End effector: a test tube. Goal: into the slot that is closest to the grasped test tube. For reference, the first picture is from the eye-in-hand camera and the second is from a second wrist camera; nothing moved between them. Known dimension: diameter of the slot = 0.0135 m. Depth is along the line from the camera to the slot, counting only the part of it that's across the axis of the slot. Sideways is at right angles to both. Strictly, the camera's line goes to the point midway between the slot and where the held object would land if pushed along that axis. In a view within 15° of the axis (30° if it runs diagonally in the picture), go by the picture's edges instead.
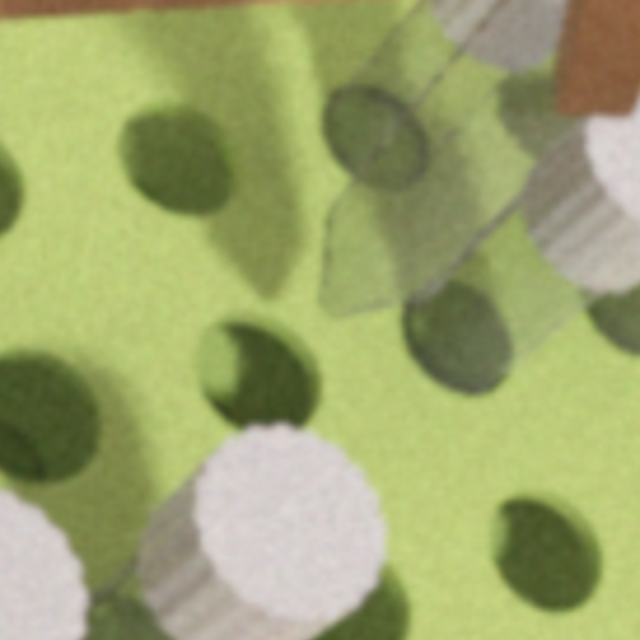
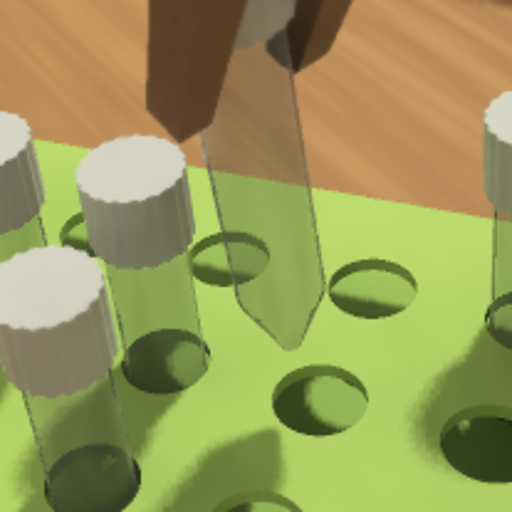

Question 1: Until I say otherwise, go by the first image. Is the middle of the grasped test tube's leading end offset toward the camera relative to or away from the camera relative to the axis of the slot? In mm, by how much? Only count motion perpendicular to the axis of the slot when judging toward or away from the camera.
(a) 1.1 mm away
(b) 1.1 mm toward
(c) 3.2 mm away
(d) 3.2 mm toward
c
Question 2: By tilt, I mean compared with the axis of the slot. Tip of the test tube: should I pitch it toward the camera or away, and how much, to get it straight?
Away, 4°
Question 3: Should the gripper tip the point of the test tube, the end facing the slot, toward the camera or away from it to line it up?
Away from it
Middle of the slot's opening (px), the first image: [259, 374]
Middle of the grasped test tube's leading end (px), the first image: [332, 305]
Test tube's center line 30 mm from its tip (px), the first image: [494, 119]
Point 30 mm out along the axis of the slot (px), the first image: [404, 227]
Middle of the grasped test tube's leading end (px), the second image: [290, 342]
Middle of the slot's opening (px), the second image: [319, 399]
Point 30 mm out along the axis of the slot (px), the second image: [305, 238]
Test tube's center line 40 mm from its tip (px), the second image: [247, 112]
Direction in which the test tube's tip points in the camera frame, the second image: [0.22, 0.76, 0.62]
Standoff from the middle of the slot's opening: 11.6 mm
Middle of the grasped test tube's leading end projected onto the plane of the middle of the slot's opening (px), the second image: [296, 400]
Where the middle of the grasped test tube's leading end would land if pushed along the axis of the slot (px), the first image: [280, 357]
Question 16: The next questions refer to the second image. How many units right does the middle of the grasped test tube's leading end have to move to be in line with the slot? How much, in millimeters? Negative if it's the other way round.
3.2
